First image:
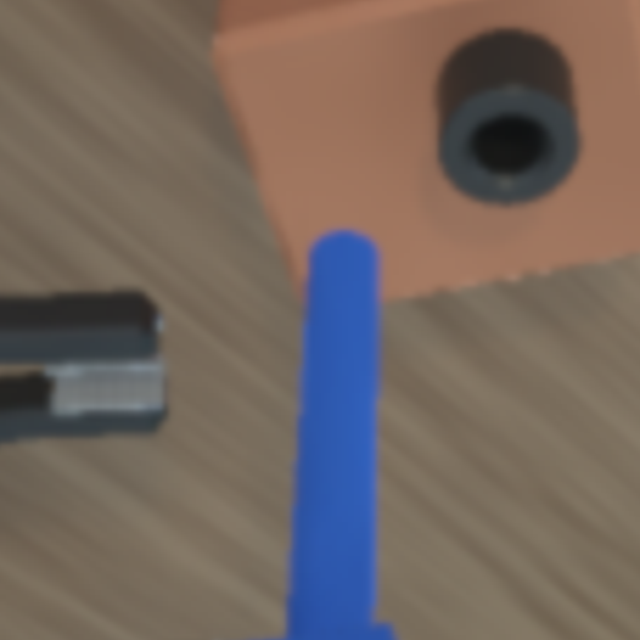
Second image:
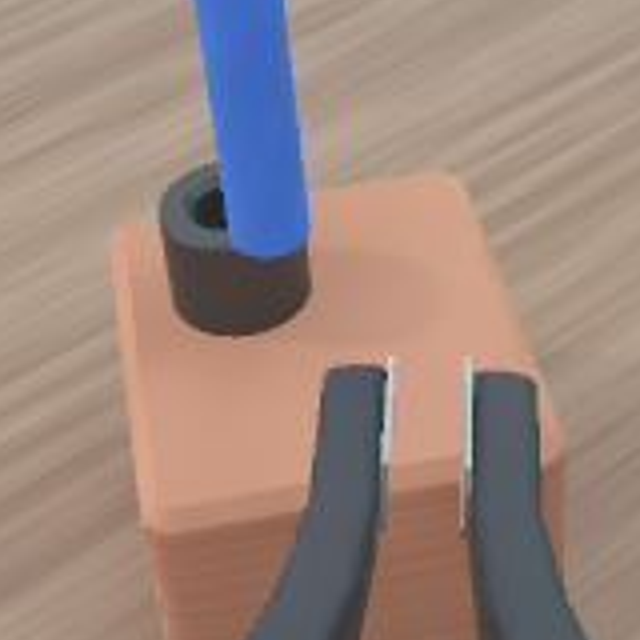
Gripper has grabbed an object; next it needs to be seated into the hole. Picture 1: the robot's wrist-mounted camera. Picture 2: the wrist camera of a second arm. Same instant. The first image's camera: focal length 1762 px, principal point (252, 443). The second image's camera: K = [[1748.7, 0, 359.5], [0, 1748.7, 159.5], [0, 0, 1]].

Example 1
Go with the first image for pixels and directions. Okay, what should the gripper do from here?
Shift the object 19.7 mm right and 7.1 mm closer to the camera. Then guide it straight in.
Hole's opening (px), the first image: (508, 150)
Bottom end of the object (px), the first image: (344, 259)
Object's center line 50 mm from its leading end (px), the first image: (332, 568)
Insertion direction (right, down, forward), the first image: [0.06, -0.69, 0.72]
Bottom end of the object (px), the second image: (270, 231)
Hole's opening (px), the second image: (229, 201)
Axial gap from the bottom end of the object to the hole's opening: 11.2 mm
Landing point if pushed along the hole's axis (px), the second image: (280, 312)
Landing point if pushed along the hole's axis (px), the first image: (346, 203)

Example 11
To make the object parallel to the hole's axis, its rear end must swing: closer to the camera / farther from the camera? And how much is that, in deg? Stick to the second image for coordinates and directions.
0 degrees
